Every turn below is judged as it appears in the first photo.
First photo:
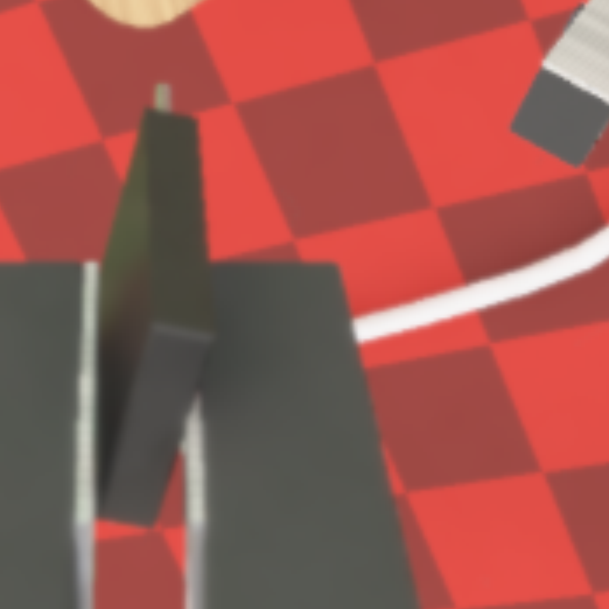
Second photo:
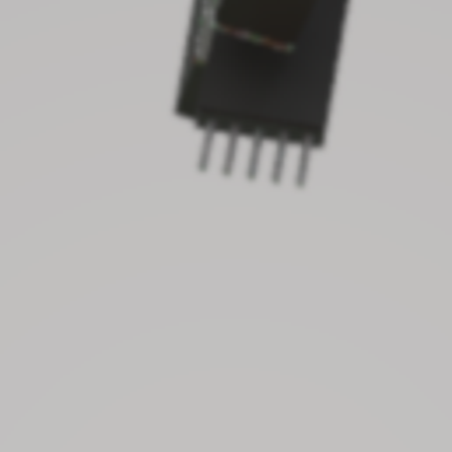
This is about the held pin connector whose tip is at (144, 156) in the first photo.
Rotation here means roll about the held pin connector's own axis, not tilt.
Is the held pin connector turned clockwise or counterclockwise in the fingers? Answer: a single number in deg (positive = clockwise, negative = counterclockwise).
14
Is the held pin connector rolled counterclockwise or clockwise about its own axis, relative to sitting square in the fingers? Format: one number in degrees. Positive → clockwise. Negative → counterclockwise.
14
